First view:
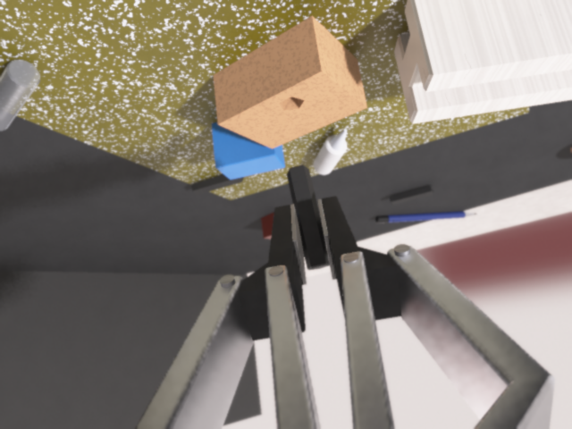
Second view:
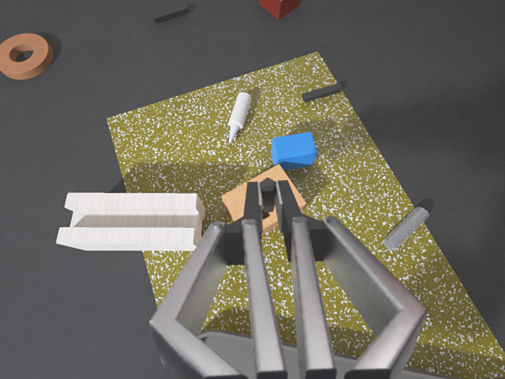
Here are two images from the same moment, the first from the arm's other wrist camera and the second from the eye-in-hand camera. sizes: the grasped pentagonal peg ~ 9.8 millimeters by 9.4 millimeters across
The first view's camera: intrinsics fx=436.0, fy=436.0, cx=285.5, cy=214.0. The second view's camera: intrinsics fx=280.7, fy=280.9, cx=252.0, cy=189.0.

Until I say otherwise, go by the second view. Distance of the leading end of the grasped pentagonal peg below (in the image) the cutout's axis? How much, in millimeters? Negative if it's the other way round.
4
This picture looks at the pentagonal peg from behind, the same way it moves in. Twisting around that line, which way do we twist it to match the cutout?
Counterclockwise.
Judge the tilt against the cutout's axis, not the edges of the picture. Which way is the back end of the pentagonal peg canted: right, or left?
It's canted left.
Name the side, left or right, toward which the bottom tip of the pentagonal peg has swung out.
right
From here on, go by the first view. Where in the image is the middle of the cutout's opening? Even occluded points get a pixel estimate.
(291, 103)
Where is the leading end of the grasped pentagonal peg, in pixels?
(297, 169)
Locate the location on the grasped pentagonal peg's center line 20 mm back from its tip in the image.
(307, 214)
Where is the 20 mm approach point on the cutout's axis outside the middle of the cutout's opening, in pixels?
(297, 144)
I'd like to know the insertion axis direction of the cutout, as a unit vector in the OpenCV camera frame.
[-0.13, -0.95, 0.27]
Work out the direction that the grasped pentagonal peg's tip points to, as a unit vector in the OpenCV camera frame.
[-0.20, -0.95, 0.26]
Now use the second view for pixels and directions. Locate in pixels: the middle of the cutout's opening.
(263, 212)
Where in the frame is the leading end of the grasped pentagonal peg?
(268, 206)
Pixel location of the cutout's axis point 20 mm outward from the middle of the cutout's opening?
(265, 206)
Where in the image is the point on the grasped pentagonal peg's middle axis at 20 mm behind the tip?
(268, 197)
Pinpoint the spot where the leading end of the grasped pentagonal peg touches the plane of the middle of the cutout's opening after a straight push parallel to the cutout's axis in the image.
(266, 218)
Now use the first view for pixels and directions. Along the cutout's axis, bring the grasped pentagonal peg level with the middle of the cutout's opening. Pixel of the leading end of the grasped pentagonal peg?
(287, 99)
